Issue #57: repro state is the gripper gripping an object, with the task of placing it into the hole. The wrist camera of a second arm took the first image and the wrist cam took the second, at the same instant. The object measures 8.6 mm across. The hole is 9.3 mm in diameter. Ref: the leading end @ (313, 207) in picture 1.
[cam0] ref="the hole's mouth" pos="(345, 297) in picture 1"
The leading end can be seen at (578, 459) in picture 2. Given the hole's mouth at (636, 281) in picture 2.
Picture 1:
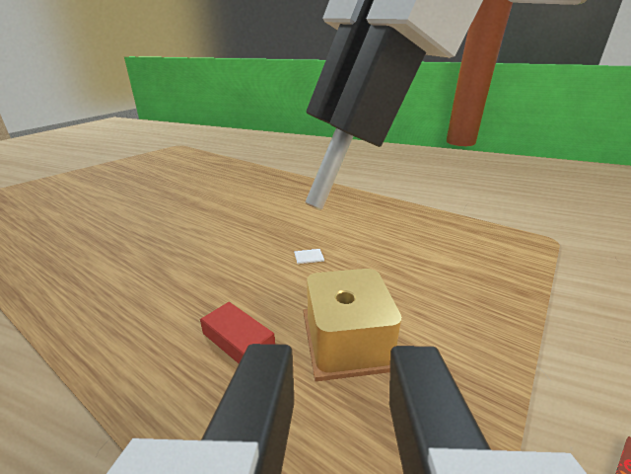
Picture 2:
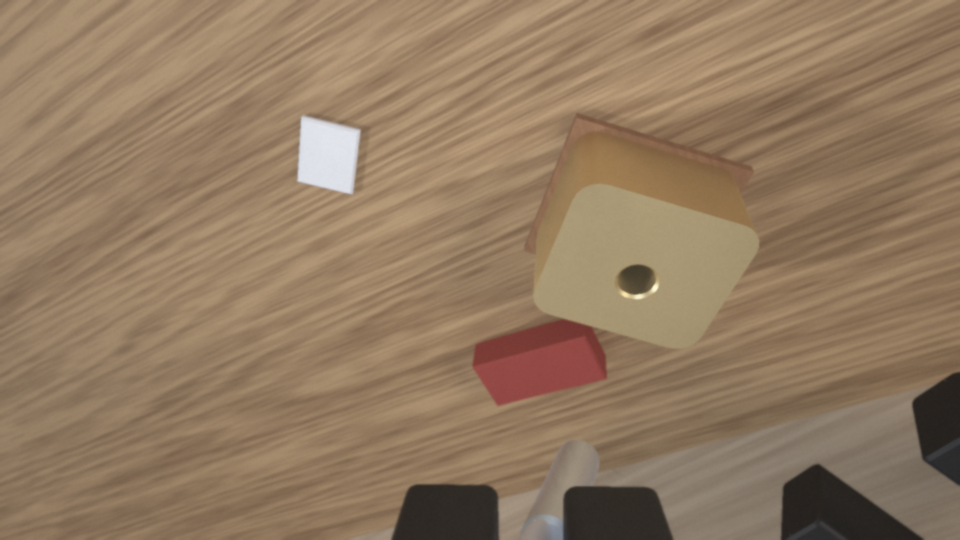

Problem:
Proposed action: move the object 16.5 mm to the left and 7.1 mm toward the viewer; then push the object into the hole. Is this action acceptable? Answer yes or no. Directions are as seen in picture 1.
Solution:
No. That move goes the wrong way. Tilt the object's rear end 22° to the left and 25° toward the viewer, pivoting on its leading end. Move the object 16.5 mm to the right and 7.1 mm toward the viewer. Then guide it straight in.
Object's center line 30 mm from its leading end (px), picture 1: (339, 145)
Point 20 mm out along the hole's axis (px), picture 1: (347, 263)
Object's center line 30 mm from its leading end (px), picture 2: (553, 524)
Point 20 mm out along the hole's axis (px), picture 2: (644, 337)
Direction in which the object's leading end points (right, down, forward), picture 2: [0.27, -0.08, 0.96]
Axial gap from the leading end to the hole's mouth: 45.3 mm
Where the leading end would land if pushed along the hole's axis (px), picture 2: (576, 314)
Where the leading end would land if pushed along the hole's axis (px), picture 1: (313, 287)

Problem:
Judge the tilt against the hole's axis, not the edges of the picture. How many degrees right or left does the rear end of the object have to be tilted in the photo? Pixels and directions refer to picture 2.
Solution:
6° right.

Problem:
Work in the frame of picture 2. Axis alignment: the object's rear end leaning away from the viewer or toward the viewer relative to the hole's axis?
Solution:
Toward

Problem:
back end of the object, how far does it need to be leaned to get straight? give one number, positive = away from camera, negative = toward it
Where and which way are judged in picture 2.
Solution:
+32°
